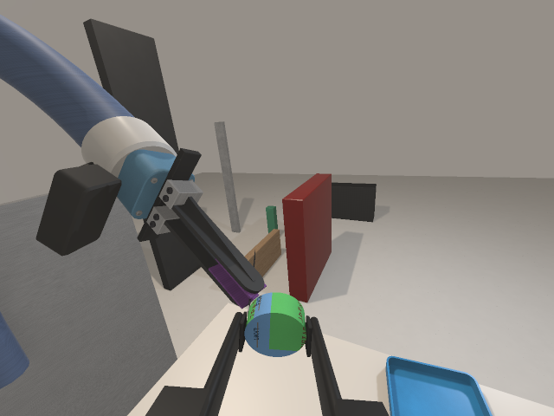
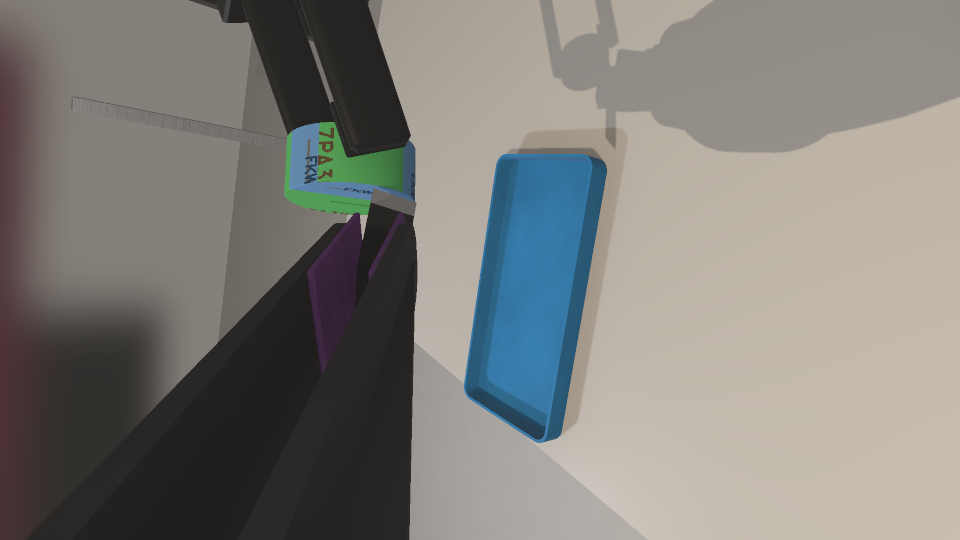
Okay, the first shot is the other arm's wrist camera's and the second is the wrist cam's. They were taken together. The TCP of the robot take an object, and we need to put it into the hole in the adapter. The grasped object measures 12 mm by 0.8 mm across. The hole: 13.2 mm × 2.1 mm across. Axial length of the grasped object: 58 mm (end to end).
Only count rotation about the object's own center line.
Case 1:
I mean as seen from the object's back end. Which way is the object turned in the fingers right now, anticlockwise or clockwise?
clockwise
